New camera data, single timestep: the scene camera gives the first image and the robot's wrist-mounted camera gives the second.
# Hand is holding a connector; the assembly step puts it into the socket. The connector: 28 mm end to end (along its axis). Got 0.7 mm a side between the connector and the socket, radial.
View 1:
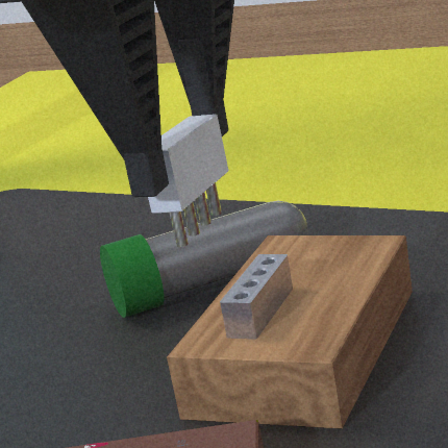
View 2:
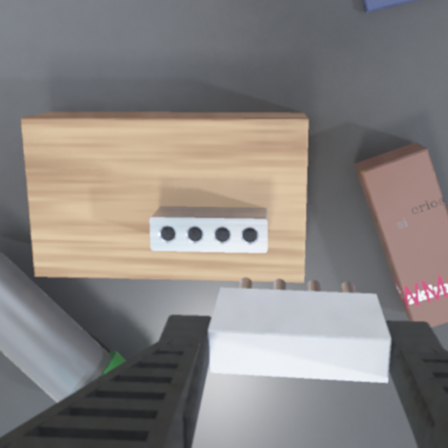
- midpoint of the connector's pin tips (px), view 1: (200, 228)
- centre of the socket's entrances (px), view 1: (254, 277)
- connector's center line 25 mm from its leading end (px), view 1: (181, 144)
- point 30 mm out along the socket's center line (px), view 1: (238, 187)
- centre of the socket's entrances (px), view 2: (208, 235)
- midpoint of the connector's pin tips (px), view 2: (296, 285)
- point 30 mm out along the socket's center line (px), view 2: (192, 276)
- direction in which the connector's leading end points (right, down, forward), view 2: [0.10, -0.25, 0.96]
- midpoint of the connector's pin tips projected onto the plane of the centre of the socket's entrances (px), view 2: (291, 246)
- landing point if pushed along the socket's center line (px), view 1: (216, 313)
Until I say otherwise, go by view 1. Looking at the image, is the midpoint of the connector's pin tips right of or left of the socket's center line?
left
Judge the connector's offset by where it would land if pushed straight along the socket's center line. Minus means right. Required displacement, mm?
-13 mm
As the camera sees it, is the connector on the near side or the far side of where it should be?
the near side
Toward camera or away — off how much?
20 mm toward the camera.
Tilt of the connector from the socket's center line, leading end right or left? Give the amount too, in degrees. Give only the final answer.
right, 2°
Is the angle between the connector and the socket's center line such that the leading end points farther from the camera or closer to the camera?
closer
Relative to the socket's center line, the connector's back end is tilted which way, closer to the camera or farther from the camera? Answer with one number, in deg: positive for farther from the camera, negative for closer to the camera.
3
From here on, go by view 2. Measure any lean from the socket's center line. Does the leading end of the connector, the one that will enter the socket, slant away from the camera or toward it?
toward
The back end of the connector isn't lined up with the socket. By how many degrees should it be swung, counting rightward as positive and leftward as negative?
+2°
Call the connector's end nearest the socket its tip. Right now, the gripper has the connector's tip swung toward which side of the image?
Right
